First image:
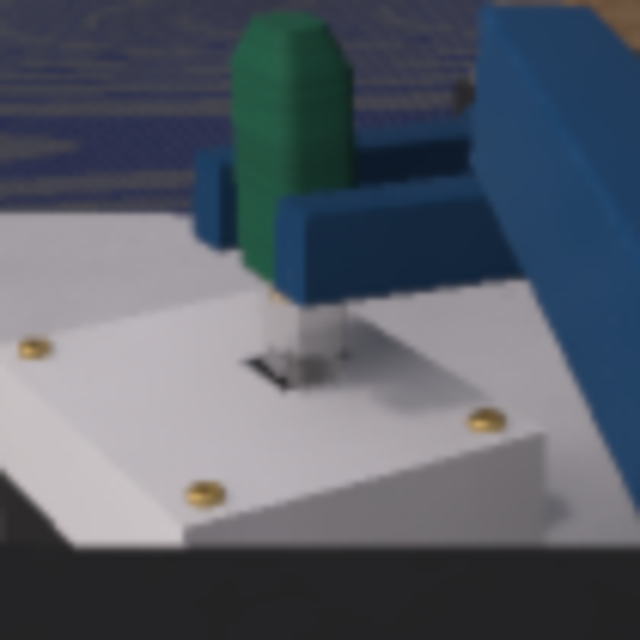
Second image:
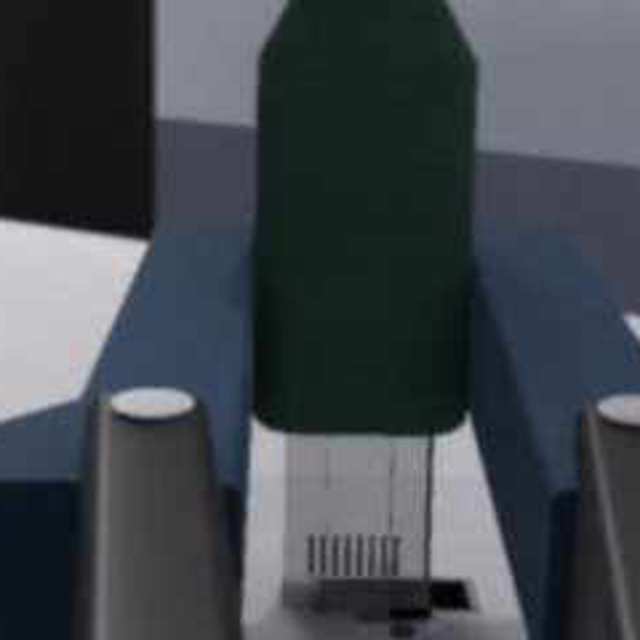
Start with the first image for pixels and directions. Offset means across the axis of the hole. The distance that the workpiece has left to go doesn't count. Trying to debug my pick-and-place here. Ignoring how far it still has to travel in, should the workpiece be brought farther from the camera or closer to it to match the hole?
Farther
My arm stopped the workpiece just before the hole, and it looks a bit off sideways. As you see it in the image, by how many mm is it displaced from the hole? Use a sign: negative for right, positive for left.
-2.2 mm
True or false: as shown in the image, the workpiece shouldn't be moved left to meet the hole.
False
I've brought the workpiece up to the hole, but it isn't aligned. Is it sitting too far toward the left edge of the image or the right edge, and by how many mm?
The right edge, 2.2 mm
